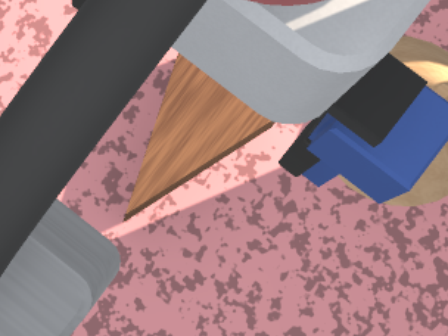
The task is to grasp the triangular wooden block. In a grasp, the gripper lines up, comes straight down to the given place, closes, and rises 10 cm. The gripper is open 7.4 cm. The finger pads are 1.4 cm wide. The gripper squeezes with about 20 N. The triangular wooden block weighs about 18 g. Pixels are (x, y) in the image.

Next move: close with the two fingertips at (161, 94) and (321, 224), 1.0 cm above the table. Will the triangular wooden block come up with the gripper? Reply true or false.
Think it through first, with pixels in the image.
Way in: a finger hits the triangular wooden block at (176, 66).
Answer: false
